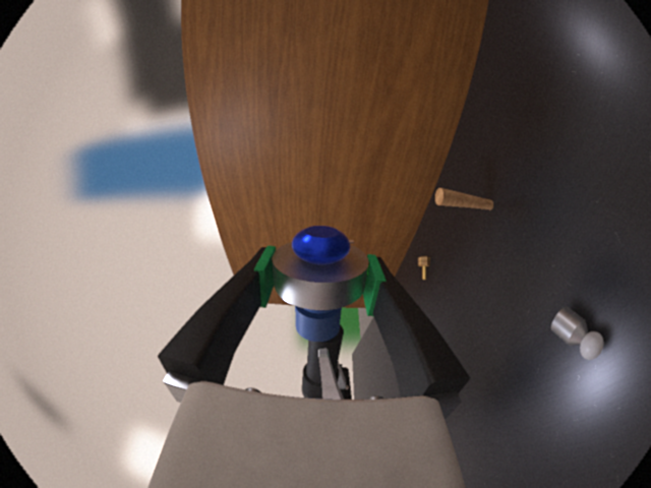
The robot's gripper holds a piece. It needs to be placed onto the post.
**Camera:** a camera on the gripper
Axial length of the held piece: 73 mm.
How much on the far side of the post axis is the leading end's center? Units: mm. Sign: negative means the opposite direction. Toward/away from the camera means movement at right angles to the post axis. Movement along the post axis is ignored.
-0.5
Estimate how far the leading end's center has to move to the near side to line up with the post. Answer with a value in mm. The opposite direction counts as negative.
-0.5
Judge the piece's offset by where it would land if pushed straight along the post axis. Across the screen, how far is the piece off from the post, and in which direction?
6.8 mm to the left
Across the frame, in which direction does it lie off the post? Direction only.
left
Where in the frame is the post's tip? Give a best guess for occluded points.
(326, 330)
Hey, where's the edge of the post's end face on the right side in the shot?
(343, 331)
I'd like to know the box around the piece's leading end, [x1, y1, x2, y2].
[295, 312, 339, 342]
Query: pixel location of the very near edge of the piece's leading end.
(315, 341)
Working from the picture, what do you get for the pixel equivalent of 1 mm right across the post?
1.4
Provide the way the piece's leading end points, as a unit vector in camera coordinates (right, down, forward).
[-0.06, 0.92, 0.38]
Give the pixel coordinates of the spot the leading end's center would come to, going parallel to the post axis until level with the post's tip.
(317, 329)
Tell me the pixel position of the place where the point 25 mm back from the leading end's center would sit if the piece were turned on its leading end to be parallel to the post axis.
(320, 299)
